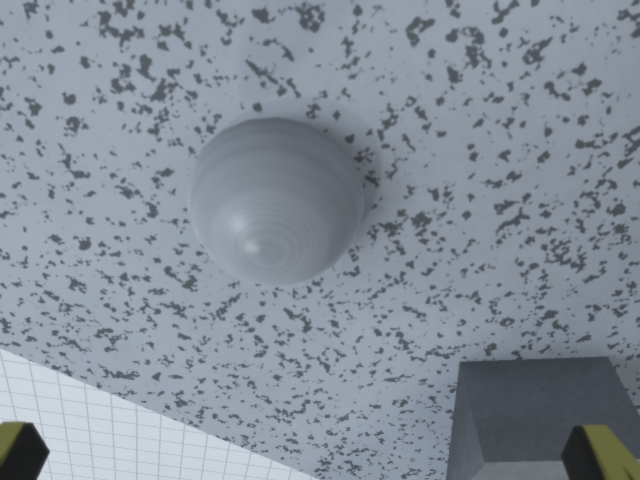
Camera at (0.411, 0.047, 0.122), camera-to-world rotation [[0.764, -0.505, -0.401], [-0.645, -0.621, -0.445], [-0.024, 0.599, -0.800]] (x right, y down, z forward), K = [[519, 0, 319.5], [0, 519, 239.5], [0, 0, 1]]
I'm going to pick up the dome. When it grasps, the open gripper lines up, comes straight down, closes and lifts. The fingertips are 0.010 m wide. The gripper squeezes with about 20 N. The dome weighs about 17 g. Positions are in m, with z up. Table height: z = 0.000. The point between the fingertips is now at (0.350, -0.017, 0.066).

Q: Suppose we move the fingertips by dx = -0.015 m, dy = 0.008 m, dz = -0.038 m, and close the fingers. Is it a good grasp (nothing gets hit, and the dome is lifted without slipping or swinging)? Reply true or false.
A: false

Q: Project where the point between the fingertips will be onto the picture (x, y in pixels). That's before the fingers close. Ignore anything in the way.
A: (242, 308)

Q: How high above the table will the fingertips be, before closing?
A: 0.028 m
